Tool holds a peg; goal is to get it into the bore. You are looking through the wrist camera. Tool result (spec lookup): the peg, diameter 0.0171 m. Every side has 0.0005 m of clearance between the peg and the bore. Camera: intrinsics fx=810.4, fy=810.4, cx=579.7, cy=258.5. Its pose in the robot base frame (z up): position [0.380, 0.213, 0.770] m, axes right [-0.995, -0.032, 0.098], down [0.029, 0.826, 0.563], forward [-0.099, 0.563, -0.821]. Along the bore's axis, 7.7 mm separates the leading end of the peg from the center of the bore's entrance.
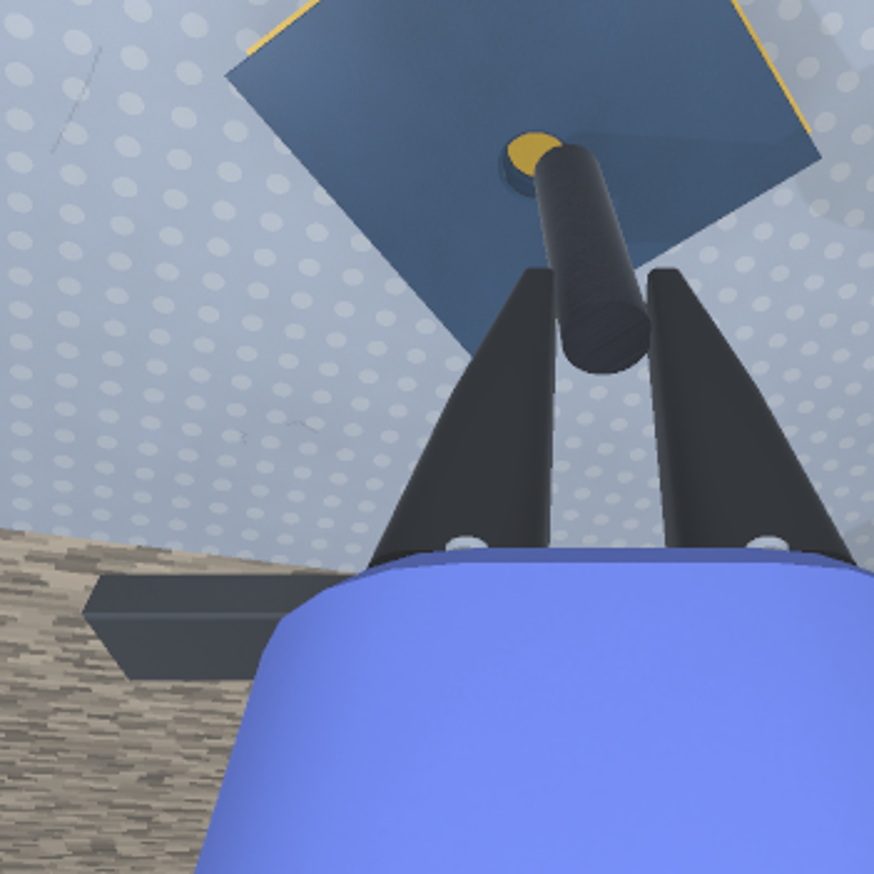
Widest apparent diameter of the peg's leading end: 67 px
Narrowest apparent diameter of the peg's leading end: 60 px
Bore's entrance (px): [536, 167]
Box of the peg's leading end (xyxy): [533, 144, 600, 204]

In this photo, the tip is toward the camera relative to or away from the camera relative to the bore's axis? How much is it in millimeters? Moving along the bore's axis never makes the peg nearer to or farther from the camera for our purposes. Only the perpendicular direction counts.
Toward, 1.5 mm
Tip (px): [567, 175]

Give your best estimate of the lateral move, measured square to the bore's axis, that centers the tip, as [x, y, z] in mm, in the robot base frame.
[8.1, 0.9, -0.7]
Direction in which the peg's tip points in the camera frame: [-0.12, -0.53, 0.84]
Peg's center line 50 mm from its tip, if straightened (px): [563, 263]

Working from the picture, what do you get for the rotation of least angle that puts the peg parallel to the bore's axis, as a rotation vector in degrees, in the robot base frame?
[6, 7, 0]

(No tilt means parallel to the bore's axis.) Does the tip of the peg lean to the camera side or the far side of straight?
It leans to the camera side, by 6°.

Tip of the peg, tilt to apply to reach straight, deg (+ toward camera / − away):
-6°
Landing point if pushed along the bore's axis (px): [567, 164]

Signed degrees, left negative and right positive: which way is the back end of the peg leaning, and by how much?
+8°

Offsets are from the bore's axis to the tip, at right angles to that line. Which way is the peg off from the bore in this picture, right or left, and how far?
Right, 8.0 mm

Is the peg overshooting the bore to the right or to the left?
right

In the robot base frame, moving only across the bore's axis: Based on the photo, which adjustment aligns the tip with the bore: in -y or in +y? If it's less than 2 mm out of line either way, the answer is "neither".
neither
